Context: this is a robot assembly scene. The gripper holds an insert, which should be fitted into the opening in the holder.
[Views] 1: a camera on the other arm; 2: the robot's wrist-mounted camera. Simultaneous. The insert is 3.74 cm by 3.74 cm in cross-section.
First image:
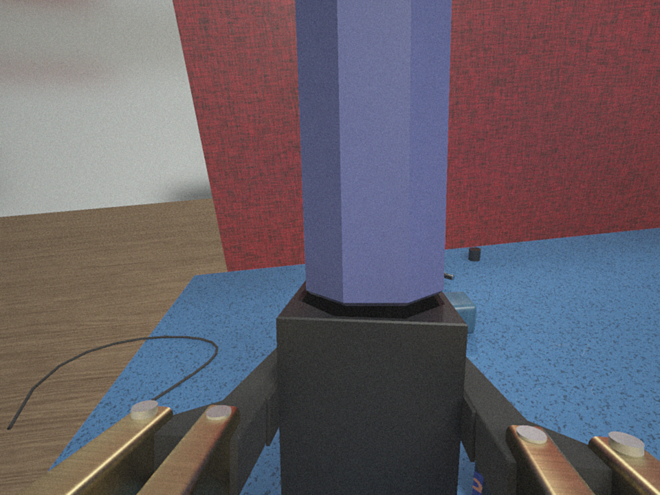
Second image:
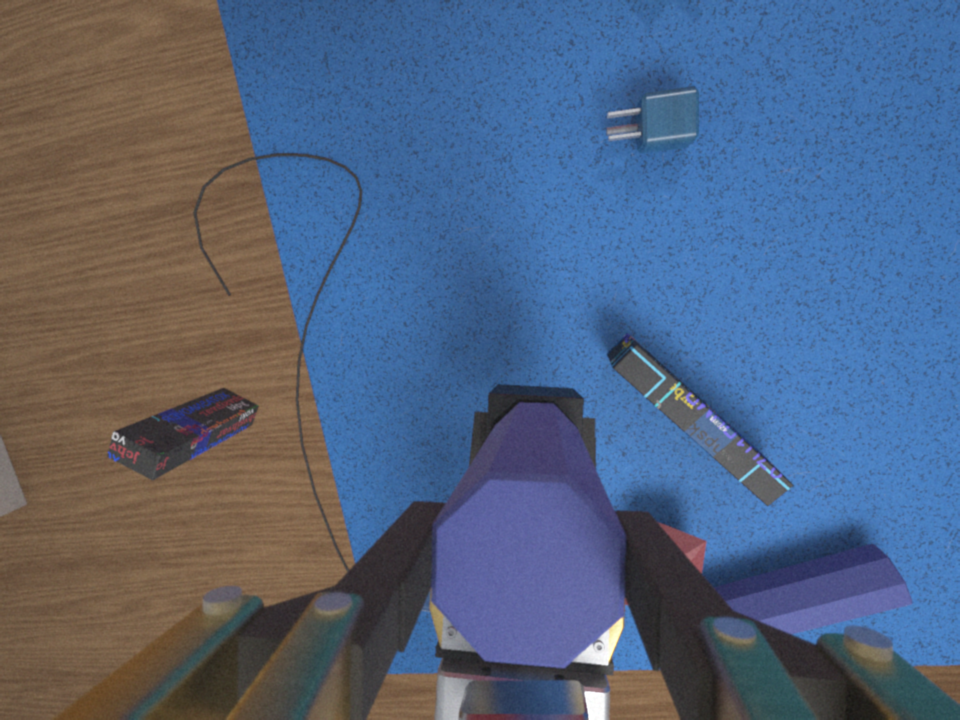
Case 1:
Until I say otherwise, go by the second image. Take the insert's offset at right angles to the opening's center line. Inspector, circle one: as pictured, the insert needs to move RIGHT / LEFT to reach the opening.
Left
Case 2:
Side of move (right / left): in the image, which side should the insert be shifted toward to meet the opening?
Left
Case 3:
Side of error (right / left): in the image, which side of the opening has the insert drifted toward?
Right
